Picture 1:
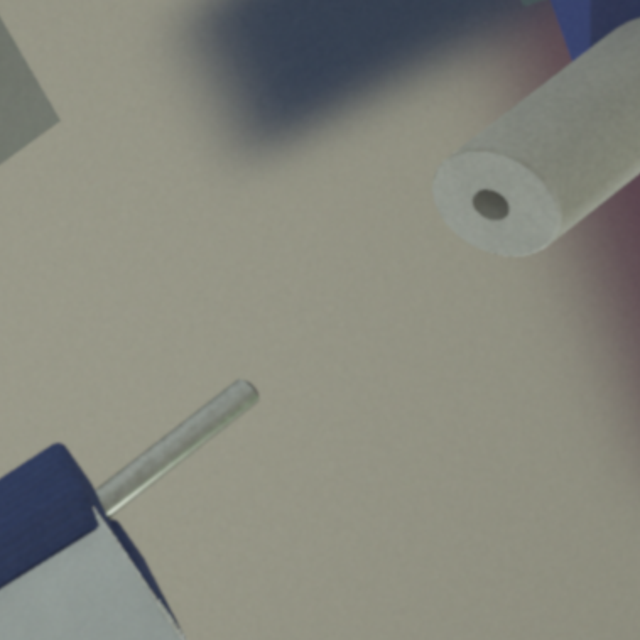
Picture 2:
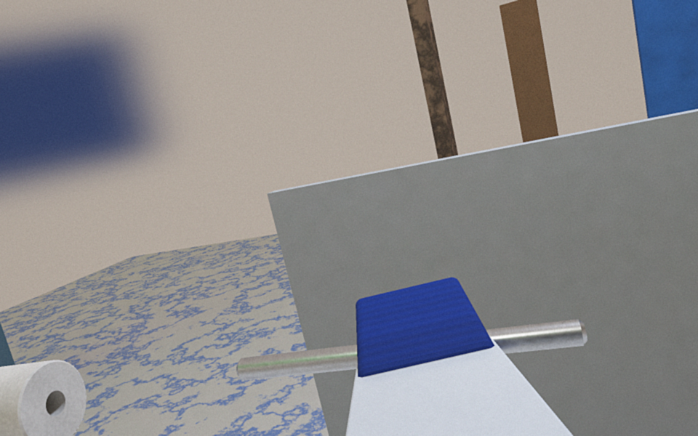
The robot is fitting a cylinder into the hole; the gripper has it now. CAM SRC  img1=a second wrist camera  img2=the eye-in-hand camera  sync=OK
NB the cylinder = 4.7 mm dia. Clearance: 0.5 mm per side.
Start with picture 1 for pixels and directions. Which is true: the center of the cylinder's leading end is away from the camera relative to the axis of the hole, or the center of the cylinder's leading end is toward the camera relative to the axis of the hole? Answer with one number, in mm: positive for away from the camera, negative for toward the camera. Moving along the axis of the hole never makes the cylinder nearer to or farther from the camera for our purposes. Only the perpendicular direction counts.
4
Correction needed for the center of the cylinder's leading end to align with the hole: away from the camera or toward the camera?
toward
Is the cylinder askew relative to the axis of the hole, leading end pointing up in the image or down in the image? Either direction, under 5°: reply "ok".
ok
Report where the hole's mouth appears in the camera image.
(490, 205)
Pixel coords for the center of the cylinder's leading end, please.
(250, 388)
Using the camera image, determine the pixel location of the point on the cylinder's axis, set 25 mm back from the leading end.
(122, 488)
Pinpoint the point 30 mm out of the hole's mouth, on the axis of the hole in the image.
(342, 320)
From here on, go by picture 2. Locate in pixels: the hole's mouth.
(55, 403)
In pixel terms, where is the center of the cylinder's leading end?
(240, 369)
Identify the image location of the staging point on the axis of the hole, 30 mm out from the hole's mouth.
(168, 391)
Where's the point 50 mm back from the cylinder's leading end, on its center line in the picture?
(481, 343)
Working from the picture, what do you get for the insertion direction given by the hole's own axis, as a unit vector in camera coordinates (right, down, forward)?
[-0.95, 0.17, 0.27]
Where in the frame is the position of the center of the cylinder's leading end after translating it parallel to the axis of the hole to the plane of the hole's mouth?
(64, 388)
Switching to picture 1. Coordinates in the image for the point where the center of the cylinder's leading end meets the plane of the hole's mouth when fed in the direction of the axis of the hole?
(473, 215)
